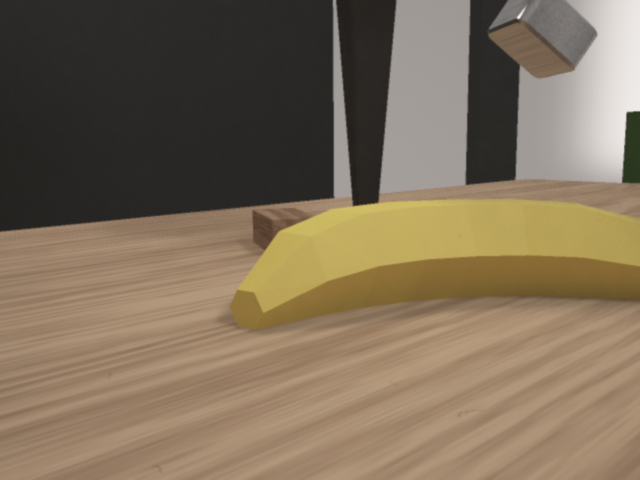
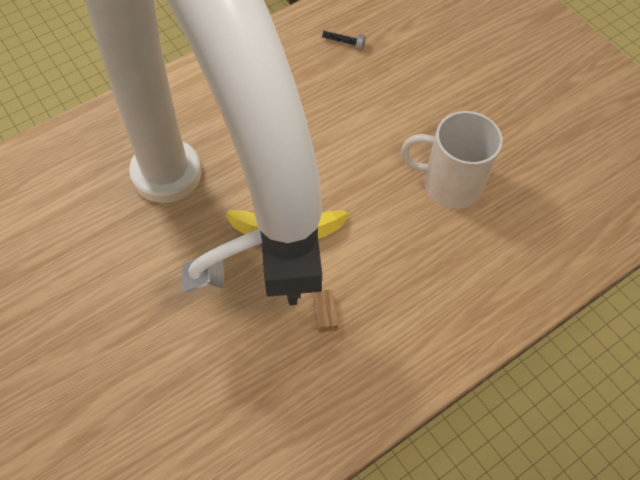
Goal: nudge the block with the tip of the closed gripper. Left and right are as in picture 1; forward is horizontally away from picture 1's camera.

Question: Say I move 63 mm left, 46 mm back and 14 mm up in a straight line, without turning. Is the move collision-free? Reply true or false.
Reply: false
